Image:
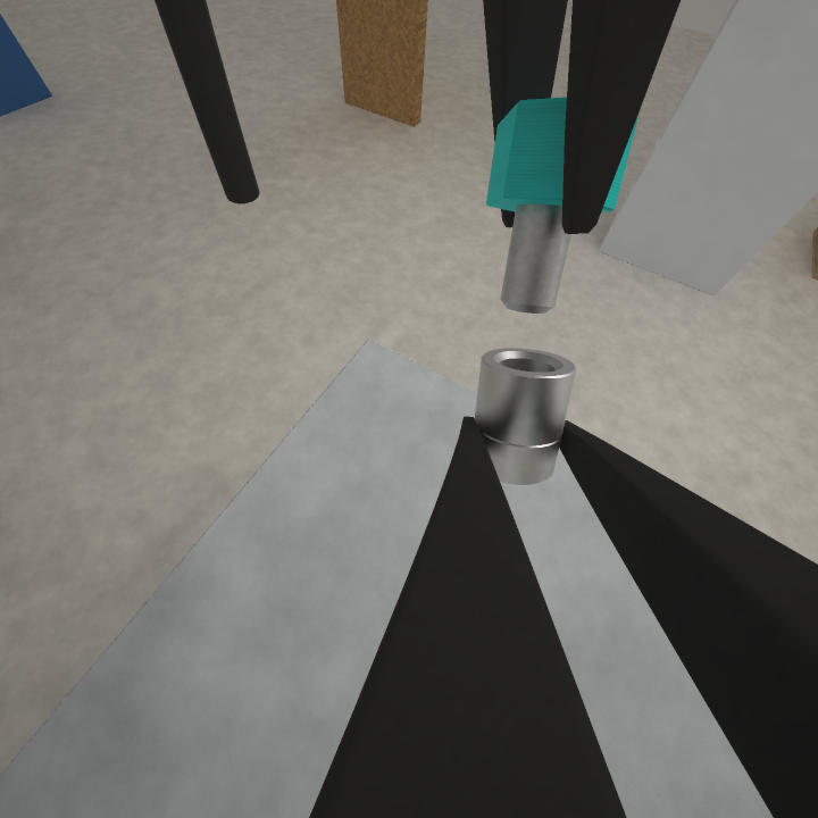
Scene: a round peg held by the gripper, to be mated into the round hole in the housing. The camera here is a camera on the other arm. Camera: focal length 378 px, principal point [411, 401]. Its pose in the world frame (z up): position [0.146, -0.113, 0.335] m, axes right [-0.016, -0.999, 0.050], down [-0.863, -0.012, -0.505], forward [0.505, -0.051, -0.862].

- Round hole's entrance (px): [527, 360]
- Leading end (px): [525, 310]
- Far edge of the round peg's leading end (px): [526, 308]
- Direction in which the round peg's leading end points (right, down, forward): [-0.09, 0.93, 0.36]
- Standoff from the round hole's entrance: 12.2 mm
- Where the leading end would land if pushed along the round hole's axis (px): [518, 356]
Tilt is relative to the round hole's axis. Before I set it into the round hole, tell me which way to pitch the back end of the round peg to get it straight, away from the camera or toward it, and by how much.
Toward the camera by 4°
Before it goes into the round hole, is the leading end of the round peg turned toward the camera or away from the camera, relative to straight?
toward
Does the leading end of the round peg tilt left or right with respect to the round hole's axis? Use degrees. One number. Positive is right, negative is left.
-2
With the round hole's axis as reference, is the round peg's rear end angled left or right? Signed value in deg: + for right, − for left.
2
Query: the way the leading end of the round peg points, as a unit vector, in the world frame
[-0.62, 0.06, -0.78]
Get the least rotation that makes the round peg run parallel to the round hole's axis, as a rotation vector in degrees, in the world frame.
[-3, -3, 2]
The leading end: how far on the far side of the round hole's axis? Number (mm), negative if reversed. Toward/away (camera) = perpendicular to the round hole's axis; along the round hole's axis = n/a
2.9
